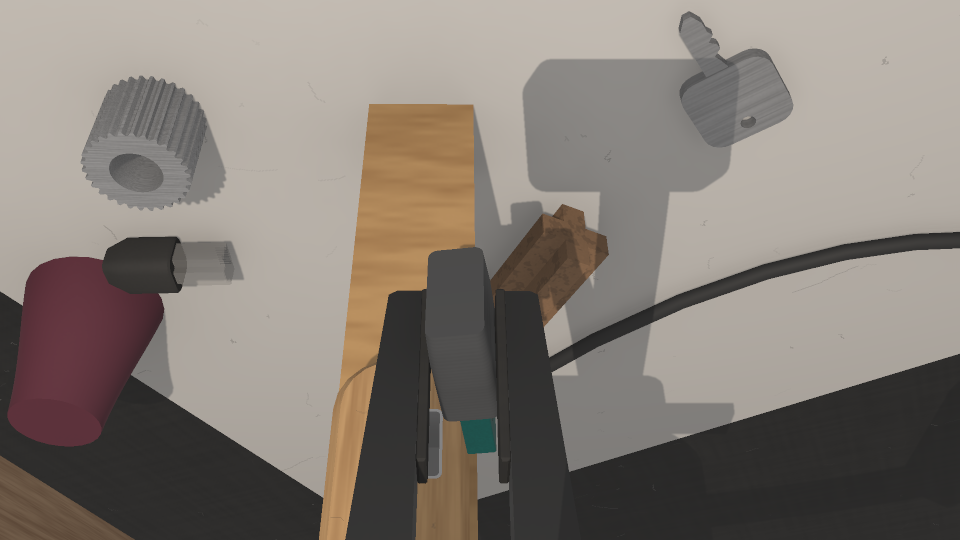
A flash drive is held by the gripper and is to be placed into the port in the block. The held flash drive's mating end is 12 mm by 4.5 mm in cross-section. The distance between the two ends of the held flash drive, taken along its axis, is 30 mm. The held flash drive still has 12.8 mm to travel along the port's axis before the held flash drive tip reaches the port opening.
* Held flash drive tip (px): (481, 422)
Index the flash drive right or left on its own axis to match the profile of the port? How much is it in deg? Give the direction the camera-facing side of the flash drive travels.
0.0 degrees
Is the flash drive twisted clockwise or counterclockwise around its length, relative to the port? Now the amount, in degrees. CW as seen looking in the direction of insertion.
0.0 degrees
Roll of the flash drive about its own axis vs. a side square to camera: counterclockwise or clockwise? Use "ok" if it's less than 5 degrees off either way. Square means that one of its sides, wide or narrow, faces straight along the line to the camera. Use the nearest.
Clockwise
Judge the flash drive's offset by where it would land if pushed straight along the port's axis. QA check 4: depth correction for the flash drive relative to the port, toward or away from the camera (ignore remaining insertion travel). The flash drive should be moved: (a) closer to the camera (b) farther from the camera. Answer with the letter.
b
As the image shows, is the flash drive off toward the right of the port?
Yes
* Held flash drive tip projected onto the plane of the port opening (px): (480, 463)
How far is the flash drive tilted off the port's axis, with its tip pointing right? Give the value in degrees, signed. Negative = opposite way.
7.6
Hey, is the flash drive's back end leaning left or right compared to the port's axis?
Left
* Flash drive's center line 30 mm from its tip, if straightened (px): (485, 301)
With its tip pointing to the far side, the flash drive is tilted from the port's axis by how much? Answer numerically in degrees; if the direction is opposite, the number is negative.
-4.1
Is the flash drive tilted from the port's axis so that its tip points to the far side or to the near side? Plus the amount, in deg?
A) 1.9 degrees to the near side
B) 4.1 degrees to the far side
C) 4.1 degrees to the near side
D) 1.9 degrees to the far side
C
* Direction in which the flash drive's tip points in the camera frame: [0.12, 0.70, 0.70]
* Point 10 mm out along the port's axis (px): (422, 410)
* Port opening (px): (424, 443)
